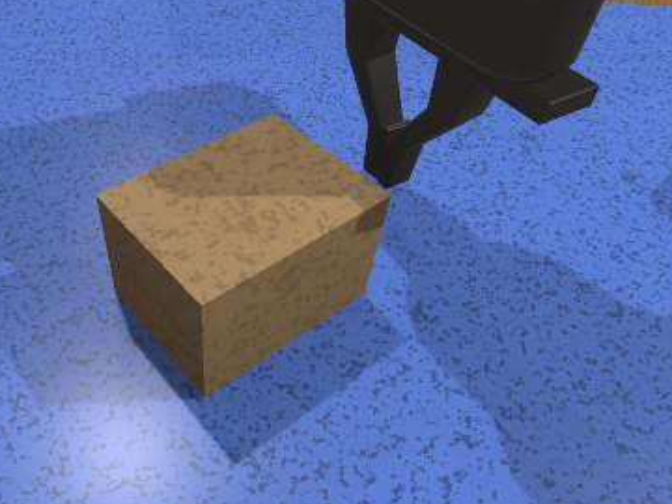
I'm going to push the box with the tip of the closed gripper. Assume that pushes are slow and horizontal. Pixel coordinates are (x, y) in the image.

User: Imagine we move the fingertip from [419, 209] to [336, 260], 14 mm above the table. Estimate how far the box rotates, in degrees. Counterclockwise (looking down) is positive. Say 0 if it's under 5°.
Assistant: -10
